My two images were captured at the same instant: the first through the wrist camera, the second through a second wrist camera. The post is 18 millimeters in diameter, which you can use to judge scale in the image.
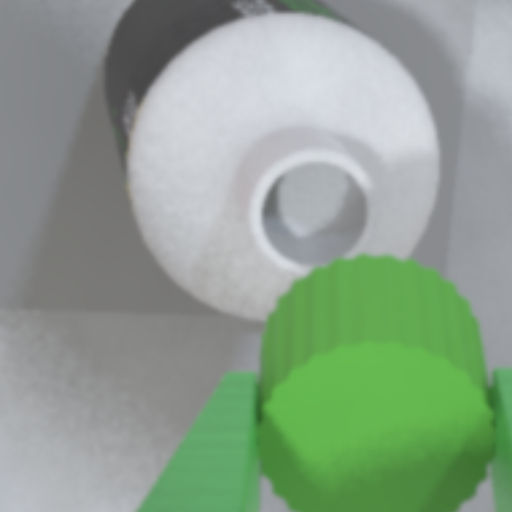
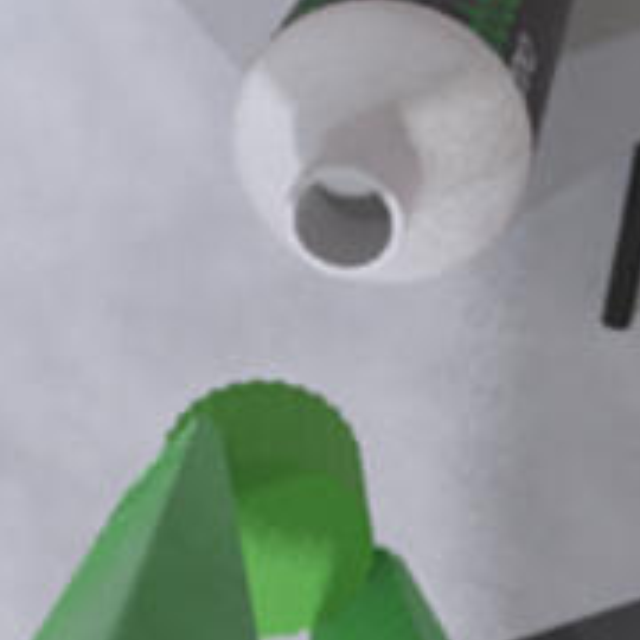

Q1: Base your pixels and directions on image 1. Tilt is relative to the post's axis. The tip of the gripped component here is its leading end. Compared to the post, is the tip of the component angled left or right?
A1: Right.
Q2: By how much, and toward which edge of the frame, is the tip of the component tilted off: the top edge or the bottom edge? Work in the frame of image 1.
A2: 13° toward the top edge
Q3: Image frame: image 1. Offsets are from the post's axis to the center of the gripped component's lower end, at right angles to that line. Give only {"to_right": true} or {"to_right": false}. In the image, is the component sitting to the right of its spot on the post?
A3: {"to_right": false}
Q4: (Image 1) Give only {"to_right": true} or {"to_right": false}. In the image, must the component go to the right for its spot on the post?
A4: {"to_right": true}
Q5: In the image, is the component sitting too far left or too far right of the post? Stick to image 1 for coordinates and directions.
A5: Left
